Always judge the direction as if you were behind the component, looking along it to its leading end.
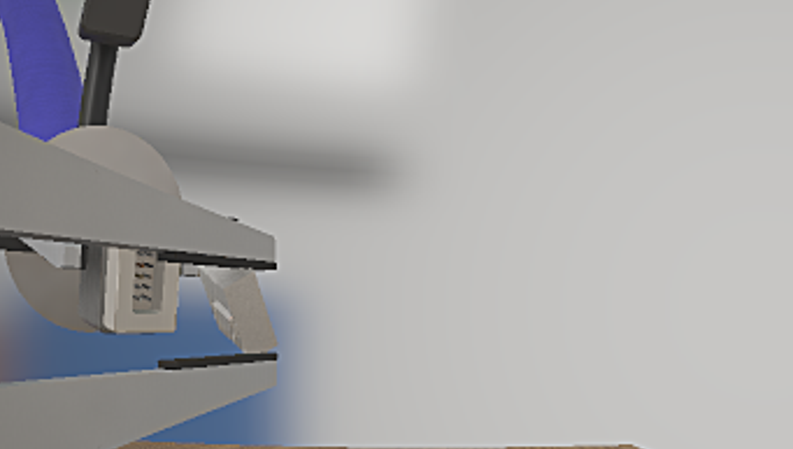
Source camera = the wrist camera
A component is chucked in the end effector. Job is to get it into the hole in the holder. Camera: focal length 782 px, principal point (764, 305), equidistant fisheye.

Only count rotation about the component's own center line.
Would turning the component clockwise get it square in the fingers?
Yes
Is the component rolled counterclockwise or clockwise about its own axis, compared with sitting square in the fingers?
Counterclockwise
